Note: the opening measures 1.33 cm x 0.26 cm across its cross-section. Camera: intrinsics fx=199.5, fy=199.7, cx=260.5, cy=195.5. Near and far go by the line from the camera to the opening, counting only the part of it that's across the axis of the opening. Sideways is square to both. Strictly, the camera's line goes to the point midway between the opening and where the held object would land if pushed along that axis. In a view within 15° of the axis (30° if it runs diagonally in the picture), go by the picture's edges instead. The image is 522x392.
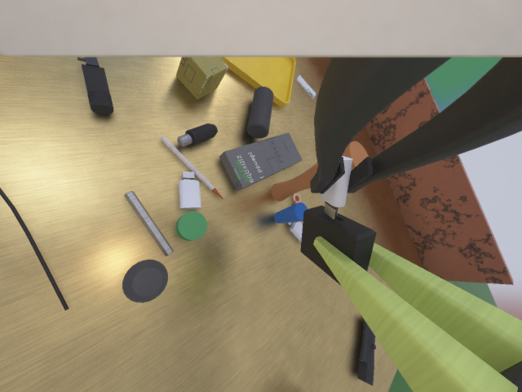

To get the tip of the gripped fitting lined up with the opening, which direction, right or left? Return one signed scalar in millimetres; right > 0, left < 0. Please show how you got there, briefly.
Tip at (329, 215), opening at (334, 216)
Gap along the axis ≈ 1.8 mm
Pushed straight in, it lands at (329, 217)
Its miss has a component of 4.8 px left
Scale that way ≈ 1.5 px/mm
Offset = 4.8 / 1.5 = 3.2 mm
Answer: 3.2
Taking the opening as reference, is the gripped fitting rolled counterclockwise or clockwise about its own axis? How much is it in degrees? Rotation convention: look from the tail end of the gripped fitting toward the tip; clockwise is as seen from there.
clockwise, 15 deg
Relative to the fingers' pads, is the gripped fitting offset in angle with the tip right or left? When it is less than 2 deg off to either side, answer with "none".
none
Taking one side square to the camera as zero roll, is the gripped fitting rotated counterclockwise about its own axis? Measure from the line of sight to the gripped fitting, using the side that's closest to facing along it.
yes
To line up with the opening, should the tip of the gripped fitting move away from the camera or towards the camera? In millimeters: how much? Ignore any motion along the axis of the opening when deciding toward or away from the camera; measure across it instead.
away, 4.0 mm
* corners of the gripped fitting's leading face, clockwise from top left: (323, 211), (326, 211), (336, 219), (333, 219)
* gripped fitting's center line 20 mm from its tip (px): (333, 188)
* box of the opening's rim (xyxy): [326, 212, 343, 220]
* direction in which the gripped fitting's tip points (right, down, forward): [0.00, 0.93, 0.36]
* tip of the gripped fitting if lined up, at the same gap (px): (334, 213)
